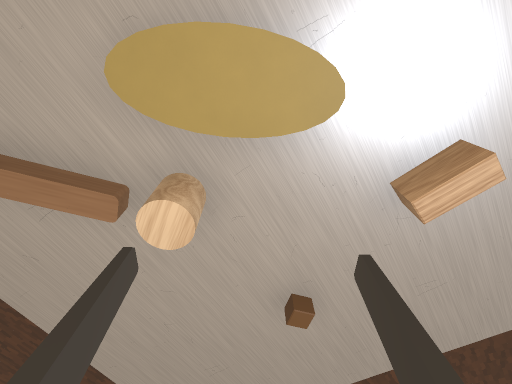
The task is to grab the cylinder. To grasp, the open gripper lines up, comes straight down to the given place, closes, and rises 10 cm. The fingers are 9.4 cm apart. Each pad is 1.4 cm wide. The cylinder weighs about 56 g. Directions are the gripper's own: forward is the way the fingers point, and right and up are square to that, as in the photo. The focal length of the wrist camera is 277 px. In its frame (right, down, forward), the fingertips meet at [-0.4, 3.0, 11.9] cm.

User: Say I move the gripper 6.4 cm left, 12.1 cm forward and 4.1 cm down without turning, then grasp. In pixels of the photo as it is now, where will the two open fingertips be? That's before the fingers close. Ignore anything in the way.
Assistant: [122, 204] and [229, 207]

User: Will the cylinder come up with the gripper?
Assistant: Yes.

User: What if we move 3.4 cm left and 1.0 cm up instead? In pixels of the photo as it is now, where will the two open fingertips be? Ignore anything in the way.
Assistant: [50, 236] and [280, 243]

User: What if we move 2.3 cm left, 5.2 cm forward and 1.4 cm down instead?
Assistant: [133, 220] and [286, 225]

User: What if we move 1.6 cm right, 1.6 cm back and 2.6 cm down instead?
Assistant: [169, 334] and [393, 339]

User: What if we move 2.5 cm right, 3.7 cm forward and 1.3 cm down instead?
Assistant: [209, 235] and [373, 240]

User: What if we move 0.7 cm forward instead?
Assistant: [142, 248] and [351, 254]

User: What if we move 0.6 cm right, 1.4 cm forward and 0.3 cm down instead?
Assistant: [162, 244] and [359, 250]
